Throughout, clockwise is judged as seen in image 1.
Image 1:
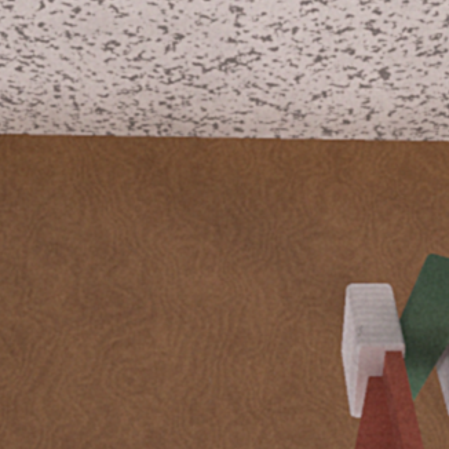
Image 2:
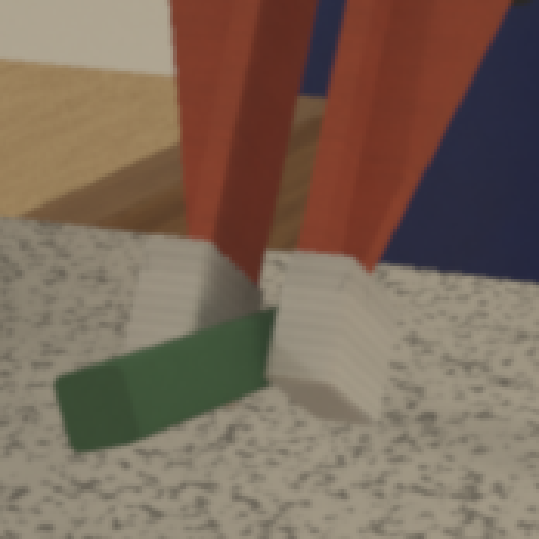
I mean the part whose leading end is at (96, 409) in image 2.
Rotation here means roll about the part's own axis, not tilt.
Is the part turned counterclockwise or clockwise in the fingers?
Clockwise
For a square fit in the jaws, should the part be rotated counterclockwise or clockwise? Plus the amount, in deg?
Counterclockwise, 17.4 degrees
